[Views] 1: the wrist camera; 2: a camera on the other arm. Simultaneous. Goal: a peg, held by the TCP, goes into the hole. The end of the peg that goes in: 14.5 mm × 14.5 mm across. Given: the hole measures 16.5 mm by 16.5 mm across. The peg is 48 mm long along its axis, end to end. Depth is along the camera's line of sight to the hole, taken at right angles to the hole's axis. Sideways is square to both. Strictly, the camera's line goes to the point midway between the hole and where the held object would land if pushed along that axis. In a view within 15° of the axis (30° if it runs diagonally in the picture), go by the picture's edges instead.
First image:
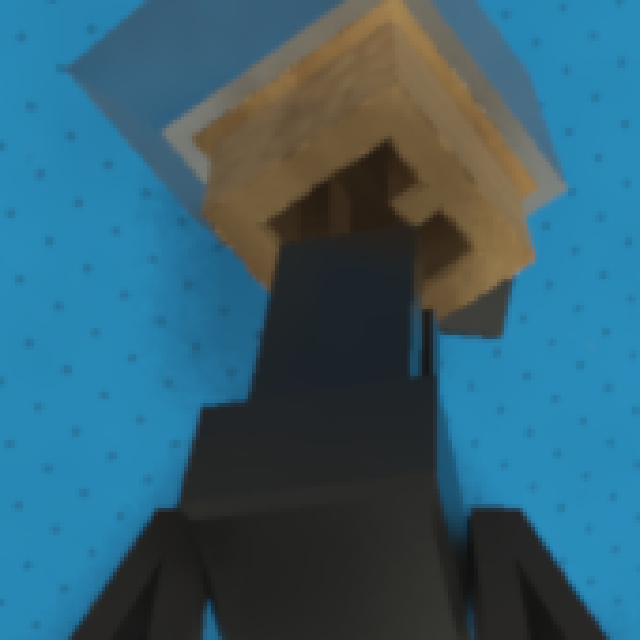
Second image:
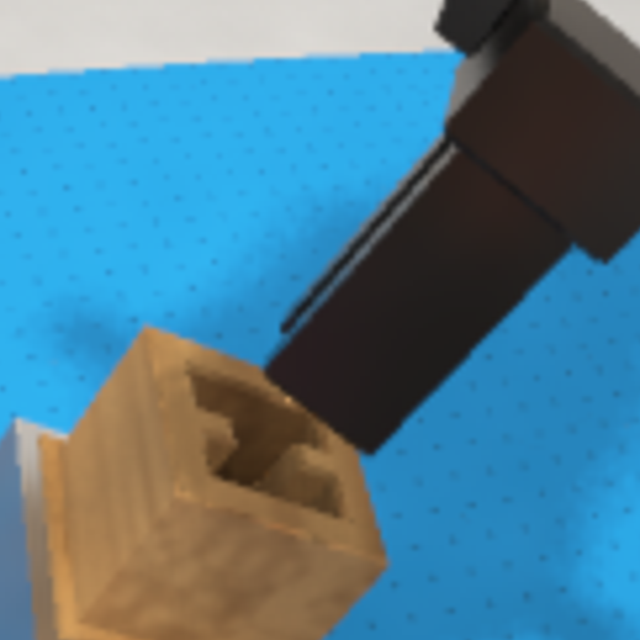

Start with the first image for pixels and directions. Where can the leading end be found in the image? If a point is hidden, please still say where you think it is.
[361, 287]
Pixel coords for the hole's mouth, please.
[369, 238]
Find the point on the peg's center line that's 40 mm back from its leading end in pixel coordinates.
[337, 530]
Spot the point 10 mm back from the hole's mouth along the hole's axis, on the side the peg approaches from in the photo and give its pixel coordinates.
[371, 280]
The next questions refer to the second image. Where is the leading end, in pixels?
[321, 388]
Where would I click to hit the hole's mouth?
[267, 440]
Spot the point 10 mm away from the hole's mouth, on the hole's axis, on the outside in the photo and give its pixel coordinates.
[318, 376]
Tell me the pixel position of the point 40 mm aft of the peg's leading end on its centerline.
[569, 116]
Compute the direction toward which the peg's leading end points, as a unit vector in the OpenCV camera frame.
[-0.51, 0.63, 0.58]
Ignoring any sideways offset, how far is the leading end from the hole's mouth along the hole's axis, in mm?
8.2 mm
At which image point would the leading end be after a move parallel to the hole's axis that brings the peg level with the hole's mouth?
[280, 440]
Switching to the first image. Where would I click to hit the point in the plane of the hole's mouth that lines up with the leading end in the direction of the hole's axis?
[360, 253]
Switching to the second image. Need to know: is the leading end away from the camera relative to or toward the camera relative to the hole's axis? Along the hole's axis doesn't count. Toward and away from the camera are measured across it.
away
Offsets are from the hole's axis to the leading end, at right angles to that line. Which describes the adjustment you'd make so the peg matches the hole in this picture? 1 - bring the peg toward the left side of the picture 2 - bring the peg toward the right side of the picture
1
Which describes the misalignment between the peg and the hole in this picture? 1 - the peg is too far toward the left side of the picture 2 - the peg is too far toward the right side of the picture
2
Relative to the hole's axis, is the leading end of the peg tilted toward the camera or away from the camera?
toward
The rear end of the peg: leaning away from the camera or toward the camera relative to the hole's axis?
away
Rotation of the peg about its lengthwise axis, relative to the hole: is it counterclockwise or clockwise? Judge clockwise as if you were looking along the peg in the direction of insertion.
clockwise
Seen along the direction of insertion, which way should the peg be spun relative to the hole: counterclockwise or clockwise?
It should be spun counterclockwise.
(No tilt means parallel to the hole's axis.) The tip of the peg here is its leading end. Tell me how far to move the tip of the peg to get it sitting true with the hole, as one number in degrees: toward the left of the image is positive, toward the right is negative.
-4°
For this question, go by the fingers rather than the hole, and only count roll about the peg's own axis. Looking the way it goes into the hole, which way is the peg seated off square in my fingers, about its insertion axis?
Counterclockwise
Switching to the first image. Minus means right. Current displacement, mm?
1.1 mm
